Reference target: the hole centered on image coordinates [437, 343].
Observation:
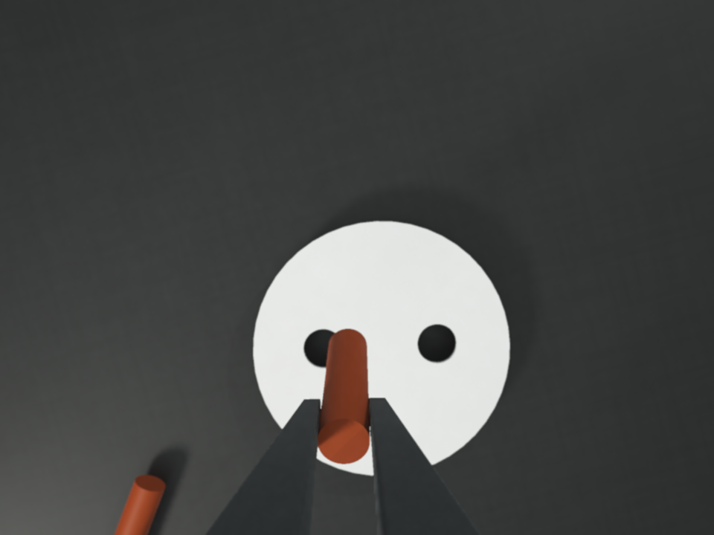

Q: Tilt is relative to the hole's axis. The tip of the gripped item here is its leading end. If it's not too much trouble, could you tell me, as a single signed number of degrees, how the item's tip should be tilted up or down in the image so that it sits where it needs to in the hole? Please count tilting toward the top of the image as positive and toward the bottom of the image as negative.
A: -14°
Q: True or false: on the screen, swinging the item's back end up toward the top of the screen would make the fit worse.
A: False
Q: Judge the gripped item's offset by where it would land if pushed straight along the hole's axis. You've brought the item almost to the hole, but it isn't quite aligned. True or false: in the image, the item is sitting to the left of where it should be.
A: True
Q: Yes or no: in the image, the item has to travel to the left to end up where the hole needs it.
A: No
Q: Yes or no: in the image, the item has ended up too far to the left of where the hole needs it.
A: Yes
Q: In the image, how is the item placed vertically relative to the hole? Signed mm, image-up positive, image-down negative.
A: +7 mm
